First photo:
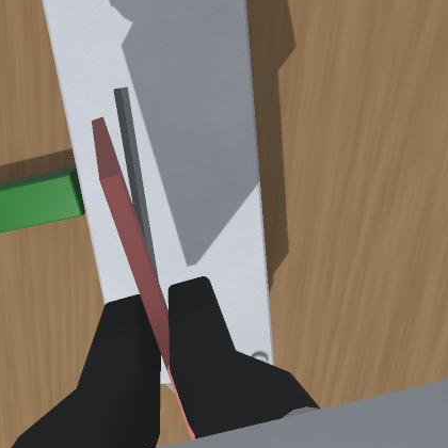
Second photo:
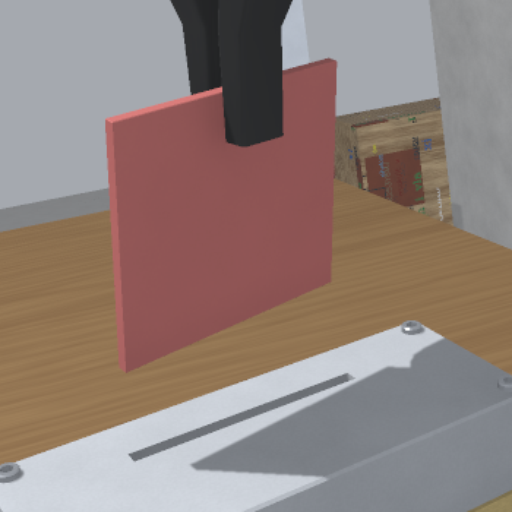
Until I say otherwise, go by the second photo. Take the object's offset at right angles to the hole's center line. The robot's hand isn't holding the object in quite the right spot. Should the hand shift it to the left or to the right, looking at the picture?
It should shift it to the right.
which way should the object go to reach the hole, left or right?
right
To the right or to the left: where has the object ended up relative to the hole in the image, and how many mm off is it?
To the left, 2 mm
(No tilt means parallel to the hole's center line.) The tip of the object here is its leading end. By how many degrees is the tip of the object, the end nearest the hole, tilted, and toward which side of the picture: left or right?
3.3° to the left
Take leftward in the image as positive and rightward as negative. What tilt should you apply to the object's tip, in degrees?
-3.3°
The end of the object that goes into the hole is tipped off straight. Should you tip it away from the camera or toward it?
toward
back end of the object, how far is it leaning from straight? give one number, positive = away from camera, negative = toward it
-6.7°
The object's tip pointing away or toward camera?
away
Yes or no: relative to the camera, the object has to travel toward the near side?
No
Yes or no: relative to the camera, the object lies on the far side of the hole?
No
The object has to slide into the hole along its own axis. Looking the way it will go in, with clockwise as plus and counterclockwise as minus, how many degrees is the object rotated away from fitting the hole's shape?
-8.7°
